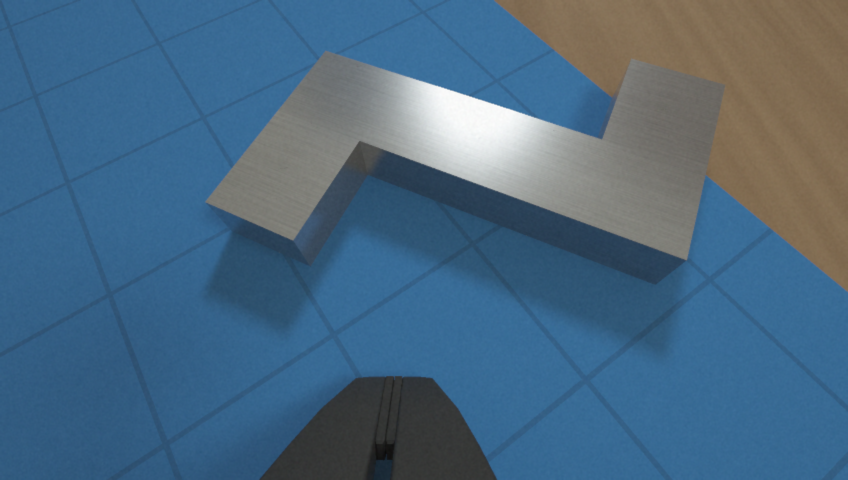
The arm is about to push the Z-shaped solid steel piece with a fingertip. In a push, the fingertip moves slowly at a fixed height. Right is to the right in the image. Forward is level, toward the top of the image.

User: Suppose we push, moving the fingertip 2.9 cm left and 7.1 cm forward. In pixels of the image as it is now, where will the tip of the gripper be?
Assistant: (308, 149)

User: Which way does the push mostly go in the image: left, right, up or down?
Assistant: up

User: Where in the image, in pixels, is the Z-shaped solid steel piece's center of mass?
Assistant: (477, 158)

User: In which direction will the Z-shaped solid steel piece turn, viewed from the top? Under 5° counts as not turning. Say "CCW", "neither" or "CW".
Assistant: CW

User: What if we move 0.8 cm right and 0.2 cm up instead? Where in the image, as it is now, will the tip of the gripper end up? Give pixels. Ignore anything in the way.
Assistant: (429, 382)

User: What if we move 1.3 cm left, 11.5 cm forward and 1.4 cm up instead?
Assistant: (361, 12)
